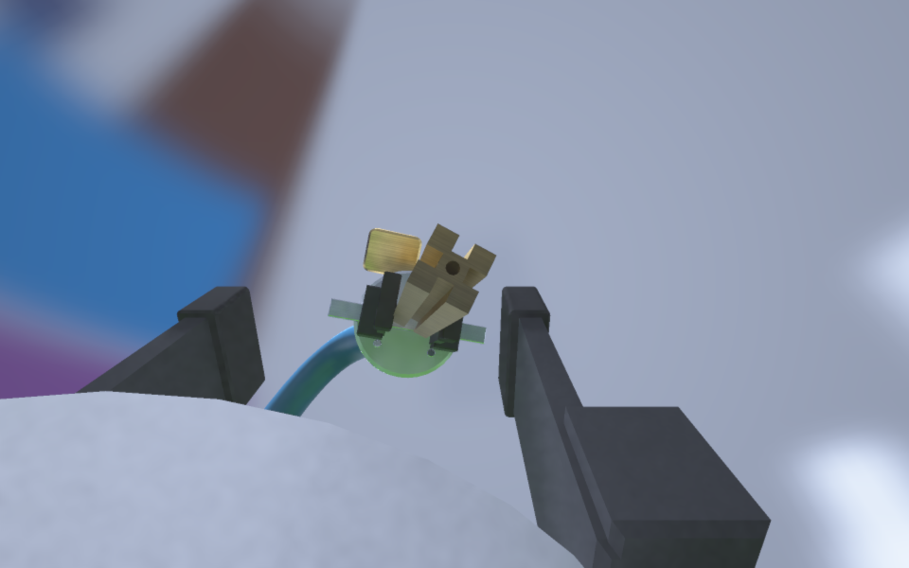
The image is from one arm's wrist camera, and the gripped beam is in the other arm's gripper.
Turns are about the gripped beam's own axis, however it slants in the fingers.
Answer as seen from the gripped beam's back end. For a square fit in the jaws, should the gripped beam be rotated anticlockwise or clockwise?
Clockwise
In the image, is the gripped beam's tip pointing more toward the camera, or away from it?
Toward
